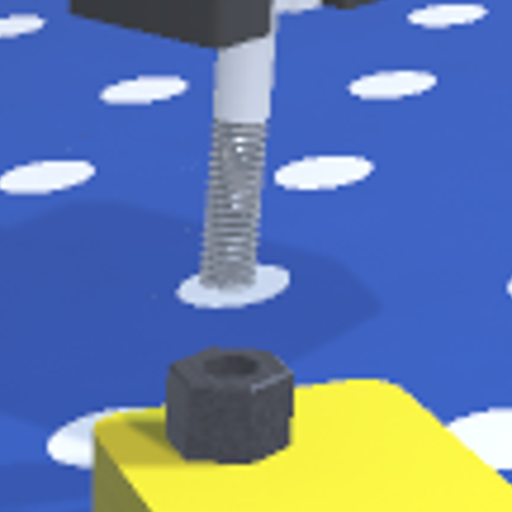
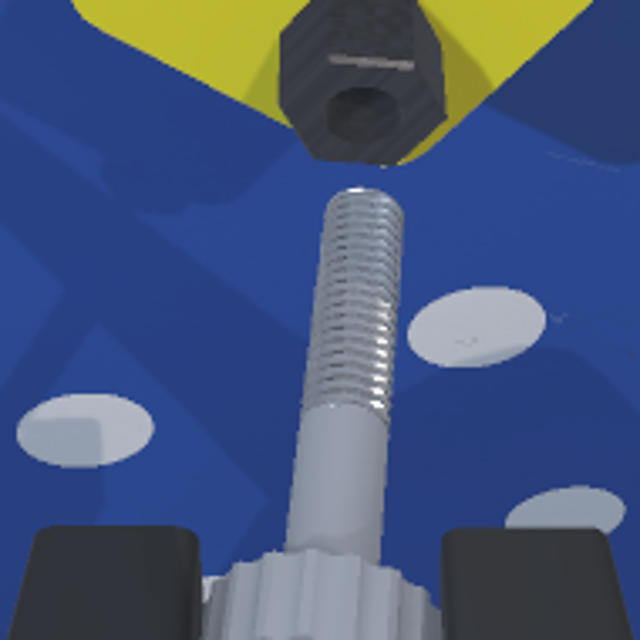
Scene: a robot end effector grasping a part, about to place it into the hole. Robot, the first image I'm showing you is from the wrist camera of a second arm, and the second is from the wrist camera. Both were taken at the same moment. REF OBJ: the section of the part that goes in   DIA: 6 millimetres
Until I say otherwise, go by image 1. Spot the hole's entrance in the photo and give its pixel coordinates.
(230, 366)

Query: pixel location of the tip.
(226, 284)

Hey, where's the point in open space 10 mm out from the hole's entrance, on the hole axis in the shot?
(232, 275)

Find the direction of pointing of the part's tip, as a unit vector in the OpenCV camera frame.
[-0.10, 0.99, 0.09]

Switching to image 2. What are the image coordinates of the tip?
(364, 213)

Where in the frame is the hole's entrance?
(362, 115)

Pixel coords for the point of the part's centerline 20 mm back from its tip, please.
(341, 461)

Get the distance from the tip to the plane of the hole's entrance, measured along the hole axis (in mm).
8.9

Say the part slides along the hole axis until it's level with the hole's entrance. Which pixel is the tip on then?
(362, 121)

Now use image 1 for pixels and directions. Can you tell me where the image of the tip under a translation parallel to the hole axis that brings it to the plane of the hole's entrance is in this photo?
(225, 365)

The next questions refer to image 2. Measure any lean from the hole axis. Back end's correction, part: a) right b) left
a

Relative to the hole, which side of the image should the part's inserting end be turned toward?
Left

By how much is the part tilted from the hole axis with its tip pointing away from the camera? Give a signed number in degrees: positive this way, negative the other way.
1
